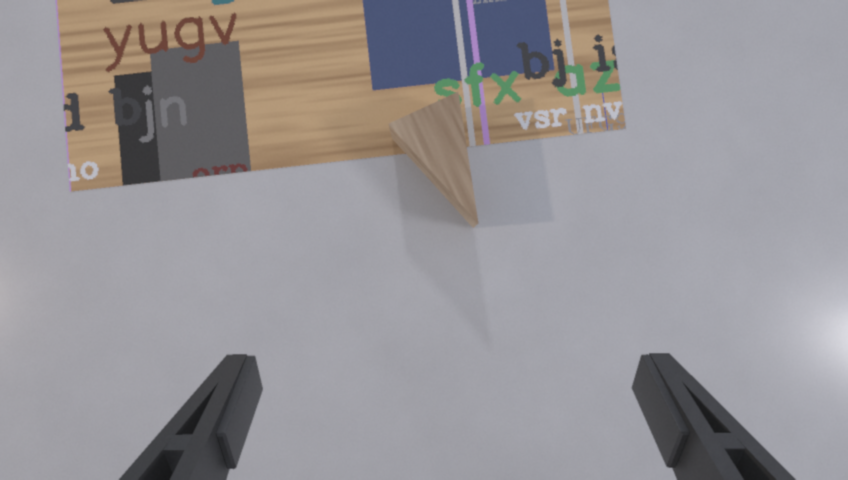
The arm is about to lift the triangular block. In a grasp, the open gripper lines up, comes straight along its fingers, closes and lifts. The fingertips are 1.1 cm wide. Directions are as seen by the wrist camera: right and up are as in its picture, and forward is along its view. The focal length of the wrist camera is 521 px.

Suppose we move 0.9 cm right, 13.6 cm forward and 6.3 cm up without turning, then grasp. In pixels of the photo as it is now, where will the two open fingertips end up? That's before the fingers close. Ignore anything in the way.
[364, 177] and [543, 176]

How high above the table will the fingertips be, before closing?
2.0 cm

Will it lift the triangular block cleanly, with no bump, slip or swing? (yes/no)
yes
